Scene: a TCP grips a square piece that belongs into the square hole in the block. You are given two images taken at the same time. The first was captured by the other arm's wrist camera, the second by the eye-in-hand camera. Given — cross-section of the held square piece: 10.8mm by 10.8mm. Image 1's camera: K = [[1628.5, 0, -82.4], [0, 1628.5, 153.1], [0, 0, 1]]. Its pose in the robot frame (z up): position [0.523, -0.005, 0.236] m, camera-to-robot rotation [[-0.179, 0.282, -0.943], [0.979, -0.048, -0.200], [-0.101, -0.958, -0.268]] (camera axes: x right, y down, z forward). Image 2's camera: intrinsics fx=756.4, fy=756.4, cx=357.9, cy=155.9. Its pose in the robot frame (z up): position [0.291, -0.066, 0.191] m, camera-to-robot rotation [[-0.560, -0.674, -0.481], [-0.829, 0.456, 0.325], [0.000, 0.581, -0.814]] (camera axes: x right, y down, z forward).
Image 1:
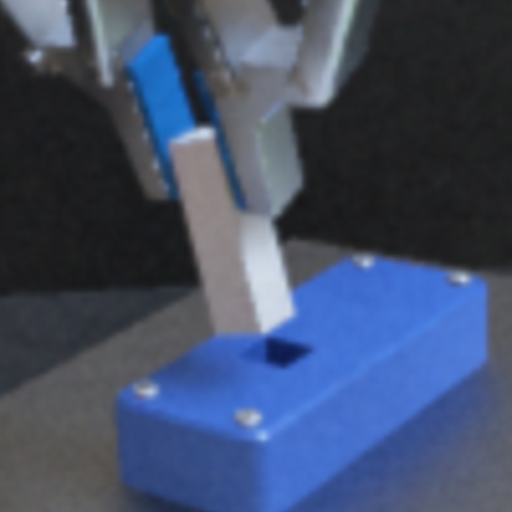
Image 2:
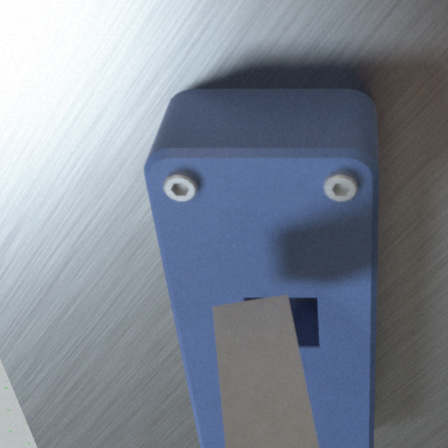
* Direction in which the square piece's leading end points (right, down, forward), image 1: [0.26, 0.96, 0.11]
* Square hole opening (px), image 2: (283, 323)
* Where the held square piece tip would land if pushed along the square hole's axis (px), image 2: (260, 276)
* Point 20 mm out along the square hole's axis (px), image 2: (271, 428)
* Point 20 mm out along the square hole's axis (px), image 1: (271, 256)
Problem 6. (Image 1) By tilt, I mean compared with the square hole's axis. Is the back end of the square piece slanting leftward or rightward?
It slants leftward.
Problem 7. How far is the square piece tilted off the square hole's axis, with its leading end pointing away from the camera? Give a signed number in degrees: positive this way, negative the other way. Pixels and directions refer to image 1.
-7
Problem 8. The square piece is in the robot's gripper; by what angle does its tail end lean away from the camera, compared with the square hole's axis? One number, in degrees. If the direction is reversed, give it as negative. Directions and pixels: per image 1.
+7
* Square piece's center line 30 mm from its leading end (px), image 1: (217, 174)
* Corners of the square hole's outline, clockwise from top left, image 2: (244, 298), (317, 298), (319, 347), (250, 347)
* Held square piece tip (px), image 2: (253, 324)
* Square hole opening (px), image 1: (275, 351)
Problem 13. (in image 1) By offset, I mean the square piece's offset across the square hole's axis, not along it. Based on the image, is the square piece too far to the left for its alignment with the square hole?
Yes
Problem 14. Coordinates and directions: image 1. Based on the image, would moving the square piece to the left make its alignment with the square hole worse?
Yes
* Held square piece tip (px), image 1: (255, 325)
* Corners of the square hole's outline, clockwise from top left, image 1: (233, 355), (266, 335), (317, 347), (284, 368)
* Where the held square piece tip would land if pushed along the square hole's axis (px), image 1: (257, 374)
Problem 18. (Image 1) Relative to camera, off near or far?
Near
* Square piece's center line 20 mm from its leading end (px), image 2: (270, 442)
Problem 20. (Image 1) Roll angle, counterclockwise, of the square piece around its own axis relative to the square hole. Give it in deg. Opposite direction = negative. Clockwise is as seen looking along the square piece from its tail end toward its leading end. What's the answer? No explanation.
0
